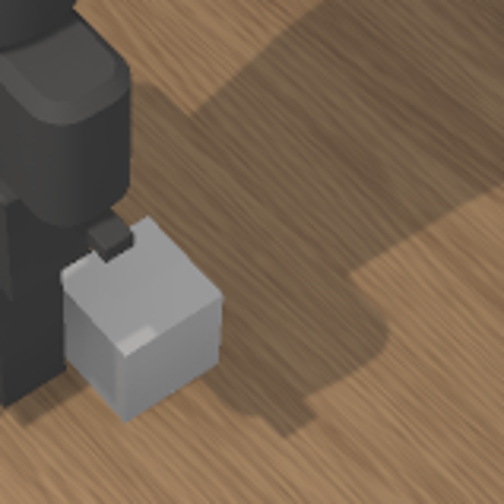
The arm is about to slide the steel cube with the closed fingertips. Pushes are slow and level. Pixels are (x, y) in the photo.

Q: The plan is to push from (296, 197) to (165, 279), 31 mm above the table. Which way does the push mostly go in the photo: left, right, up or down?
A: left

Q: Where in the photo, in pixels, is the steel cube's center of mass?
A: (136, 320)

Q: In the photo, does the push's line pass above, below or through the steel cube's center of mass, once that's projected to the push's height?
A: Through it

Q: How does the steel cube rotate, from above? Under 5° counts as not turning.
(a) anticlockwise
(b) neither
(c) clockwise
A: b
